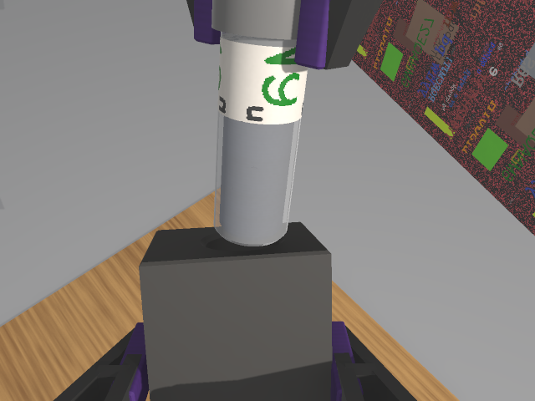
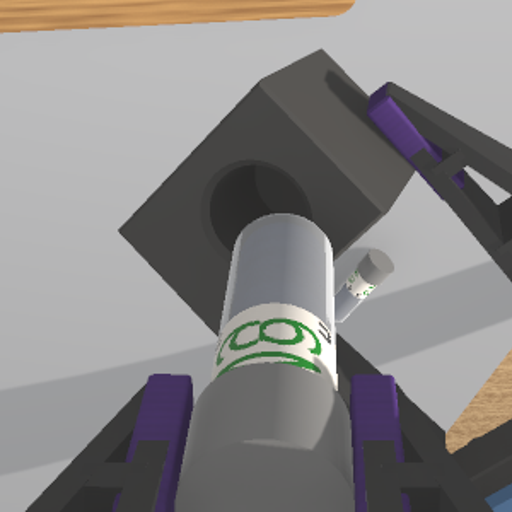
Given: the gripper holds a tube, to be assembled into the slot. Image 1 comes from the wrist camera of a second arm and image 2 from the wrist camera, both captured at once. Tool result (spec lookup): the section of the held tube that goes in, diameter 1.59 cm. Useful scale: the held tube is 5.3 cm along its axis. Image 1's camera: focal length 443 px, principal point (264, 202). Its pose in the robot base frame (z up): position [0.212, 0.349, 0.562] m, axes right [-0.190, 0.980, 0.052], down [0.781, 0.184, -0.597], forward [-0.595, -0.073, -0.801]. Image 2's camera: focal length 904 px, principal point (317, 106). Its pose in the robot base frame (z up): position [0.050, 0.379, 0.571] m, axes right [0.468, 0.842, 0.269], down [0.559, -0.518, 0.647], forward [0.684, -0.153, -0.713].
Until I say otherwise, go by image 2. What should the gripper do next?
Tilt the tube's back end 16 deg to the left and 9 deg toward the top of the picture, pivoting on its tip. Move the tube 6.2 mm to the left and 4.1 mm toward the top of the picture. Then push it straight in.
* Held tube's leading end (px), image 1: (250, 228)
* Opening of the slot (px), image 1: (242, 239)
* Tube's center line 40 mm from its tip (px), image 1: (266, 32)
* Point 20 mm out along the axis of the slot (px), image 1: (239, 153)
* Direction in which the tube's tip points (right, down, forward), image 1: [-0.08, 0.89, 0.46]
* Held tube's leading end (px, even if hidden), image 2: (283, 254)
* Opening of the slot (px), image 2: (255, 217)
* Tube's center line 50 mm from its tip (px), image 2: (266, 491)
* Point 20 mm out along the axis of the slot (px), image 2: (207, 261)
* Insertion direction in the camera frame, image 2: [0.28, -0.20, 0.94]
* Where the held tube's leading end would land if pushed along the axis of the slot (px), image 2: (291, 245)
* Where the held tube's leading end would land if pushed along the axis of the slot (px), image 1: (251, 247)
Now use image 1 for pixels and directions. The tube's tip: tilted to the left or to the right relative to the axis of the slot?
Left
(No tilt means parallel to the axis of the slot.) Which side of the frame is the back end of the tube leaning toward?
Right
